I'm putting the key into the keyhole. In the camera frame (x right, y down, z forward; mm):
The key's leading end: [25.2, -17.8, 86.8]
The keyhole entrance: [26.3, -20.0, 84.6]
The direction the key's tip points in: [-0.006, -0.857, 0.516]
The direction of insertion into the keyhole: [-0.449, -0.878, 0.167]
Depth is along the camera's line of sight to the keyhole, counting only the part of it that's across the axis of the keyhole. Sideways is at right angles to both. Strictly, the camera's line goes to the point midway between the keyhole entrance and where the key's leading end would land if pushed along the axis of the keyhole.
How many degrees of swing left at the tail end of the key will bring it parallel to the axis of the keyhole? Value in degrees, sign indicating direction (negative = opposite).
-13
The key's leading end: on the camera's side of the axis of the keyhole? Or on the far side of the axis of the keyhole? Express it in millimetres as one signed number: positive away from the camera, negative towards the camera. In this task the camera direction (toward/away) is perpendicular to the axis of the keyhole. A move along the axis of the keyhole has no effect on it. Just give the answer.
+1.6
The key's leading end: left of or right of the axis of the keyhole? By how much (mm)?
2.7 mm left
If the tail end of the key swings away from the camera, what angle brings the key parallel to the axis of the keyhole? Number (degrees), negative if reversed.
+30
